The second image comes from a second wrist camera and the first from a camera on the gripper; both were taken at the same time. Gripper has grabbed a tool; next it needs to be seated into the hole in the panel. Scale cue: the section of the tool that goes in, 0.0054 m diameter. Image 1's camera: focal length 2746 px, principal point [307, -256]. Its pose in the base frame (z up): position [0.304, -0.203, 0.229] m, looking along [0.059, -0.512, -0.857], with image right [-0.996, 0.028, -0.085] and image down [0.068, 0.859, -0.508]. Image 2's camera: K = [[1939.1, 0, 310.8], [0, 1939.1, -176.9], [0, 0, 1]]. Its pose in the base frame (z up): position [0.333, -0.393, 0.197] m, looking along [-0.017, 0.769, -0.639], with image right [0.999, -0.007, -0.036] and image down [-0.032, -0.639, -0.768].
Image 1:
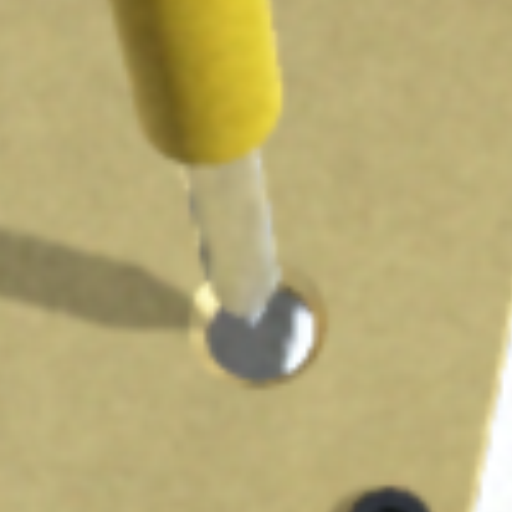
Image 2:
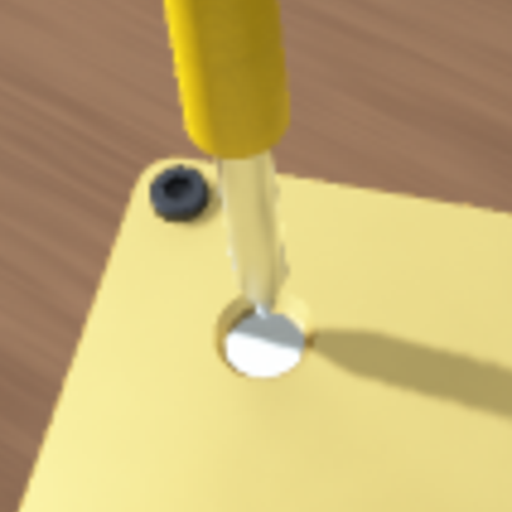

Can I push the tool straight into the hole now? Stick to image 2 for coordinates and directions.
Yes. It's lined up and straight, so guide it straight in.
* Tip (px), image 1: [251, 321]
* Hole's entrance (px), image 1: [257, 322]
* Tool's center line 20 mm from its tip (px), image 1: [227, 201]
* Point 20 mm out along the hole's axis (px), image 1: [235, 204]
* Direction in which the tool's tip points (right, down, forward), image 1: [0.06, 0.59, 0.81]
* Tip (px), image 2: [266, 315]
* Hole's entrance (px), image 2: [264, 333]
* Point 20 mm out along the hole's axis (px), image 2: [249, 226]
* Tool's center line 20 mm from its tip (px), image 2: [250, 206]
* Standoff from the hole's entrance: 2.1 mm
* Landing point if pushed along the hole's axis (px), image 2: [267, 326]
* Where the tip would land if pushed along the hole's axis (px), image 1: [253, 333]
